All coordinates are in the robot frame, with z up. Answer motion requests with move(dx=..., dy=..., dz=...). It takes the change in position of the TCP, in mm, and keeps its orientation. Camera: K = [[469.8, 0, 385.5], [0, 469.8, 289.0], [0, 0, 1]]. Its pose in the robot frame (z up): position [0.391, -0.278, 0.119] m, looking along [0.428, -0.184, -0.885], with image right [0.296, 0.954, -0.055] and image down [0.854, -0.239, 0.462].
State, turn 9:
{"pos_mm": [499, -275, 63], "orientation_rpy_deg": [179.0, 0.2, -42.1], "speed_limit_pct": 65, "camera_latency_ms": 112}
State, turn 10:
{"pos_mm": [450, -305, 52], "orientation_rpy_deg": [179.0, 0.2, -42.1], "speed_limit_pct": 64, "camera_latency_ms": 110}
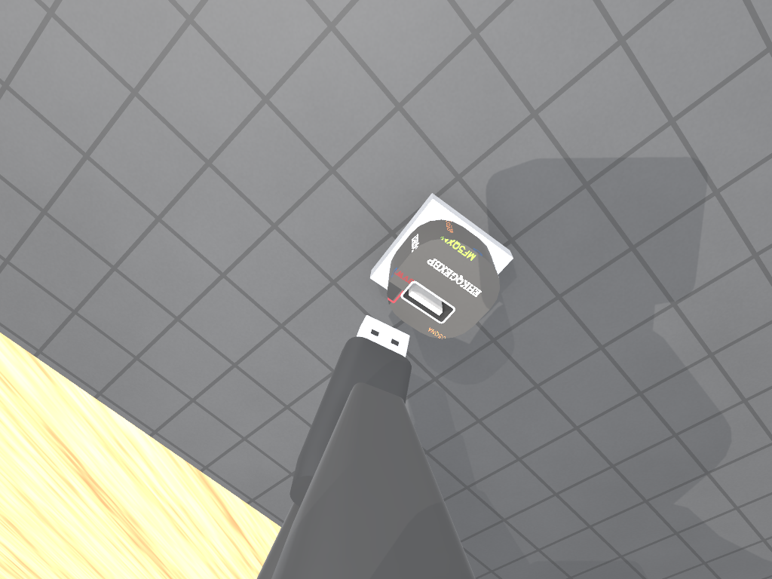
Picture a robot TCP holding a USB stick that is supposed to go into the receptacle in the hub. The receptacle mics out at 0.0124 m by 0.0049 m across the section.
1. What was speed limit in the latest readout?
64%
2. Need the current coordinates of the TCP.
[450, -305, 52]
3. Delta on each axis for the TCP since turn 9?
[-49, -30, -11]
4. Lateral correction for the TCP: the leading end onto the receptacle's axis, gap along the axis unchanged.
move(dx=-4, dy=12, dz=0)
